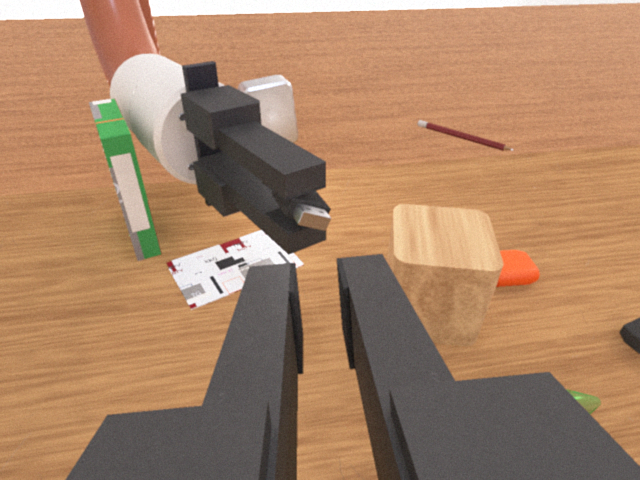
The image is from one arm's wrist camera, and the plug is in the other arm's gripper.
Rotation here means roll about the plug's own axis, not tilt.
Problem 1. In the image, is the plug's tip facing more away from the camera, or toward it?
Toward
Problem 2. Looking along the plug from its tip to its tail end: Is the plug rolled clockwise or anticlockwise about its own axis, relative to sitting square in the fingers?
Clockwise
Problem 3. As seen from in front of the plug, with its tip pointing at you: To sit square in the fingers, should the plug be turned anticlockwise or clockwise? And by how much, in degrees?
Anticlockwise, 26°
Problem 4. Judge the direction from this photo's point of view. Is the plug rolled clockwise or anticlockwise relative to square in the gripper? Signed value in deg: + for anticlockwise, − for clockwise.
-26
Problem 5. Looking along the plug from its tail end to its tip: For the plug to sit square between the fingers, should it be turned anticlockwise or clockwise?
Clockwise
